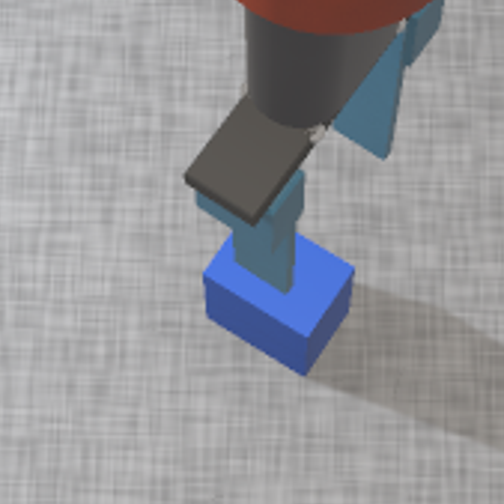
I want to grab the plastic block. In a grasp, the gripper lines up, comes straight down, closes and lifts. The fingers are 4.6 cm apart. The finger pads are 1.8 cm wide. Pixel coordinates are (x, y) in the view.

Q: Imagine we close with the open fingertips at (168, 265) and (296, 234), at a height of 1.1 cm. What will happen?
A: It slips out as the fingers close.
